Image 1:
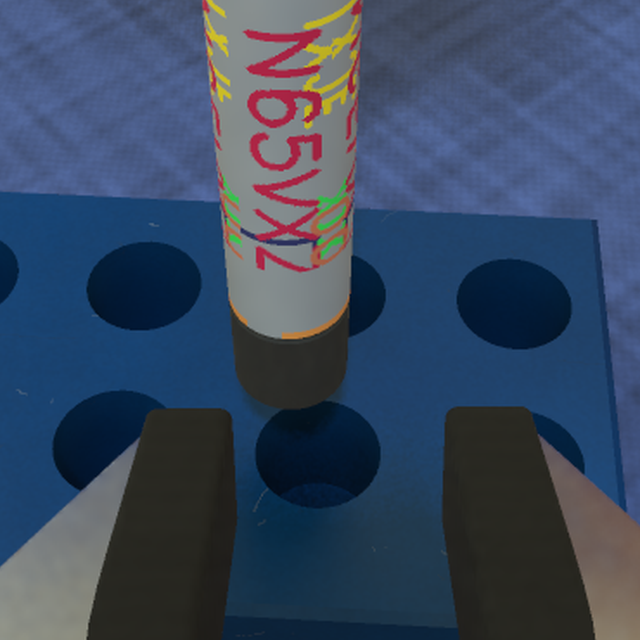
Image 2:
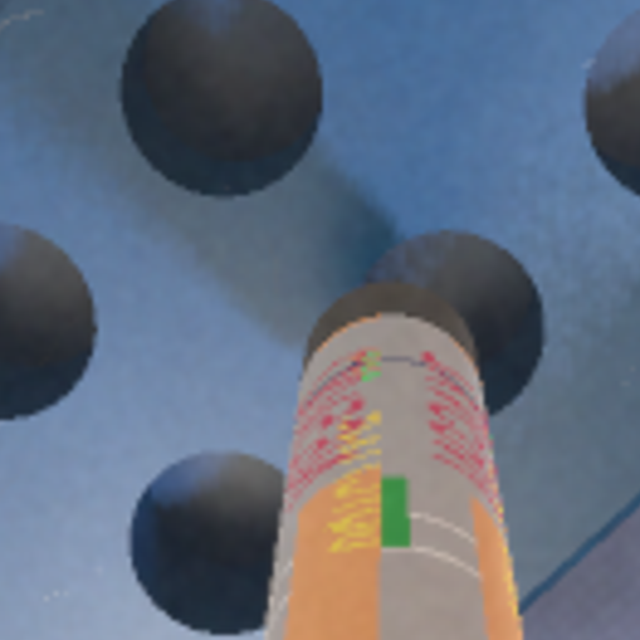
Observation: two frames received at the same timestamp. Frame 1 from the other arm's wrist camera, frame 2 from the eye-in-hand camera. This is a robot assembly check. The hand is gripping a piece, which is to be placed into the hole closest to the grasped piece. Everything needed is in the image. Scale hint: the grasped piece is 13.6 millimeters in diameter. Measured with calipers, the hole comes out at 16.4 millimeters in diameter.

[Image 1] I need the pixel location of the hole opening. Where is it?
[317, 452]
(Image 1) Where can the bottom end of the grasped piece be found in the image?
[291, 367]
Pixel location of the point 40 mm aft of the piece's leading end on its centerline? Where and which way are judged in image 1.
[285, 125]
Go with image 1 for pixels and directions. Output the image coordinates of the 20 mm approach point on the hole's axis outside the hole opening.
[318, 363]
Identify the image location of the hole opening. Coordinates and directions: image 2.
[447, 330]
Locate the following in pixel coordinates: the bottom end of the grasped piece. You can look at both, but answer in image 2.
[390, 366]
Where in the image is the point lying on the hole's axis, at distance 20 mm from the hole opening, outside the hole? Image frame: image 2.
[453, 380]
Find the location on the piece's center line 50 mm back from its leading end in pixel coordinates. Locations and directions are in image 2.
[392, 535]
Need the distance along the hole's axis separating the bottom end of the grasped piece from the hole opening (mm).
14.4 mm
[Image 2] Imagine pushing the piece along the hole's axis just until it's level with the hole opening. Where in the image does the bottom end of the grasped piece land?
[389, 331]
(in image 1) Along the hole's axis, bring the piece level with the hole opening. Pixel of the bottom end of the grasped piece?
[292, 430]
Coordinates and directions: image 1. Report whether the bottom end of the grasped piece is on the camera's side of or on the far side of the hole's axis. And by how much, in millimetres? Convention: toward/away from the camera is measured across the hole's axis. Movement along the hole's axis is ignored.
far side, 3.5 mm
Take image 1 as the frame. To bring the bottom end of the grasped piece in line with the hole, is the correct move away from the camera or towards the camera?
towards
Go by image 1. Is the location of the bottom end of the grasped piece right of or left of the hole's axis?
left
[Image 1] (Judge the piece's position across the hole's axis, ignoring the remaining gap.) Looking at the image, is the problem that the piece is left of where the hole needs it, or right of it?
It's left of it.
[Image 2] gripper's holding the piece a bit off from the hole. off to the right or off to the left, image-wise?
to the left
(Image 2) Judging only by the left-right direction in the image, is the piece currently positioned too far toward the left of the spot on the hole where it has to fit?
Yes
